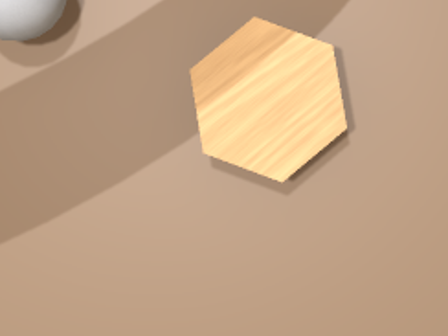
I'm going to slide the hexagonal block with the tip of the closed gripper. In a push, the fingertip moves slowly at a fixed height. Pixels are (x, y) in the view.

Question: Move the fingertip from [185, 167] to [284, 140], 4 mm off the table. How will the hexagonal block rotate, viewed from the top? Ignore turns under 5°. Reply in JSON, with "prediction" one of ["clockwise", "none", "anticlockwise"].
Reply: {"prediction": "anticlockwise"}
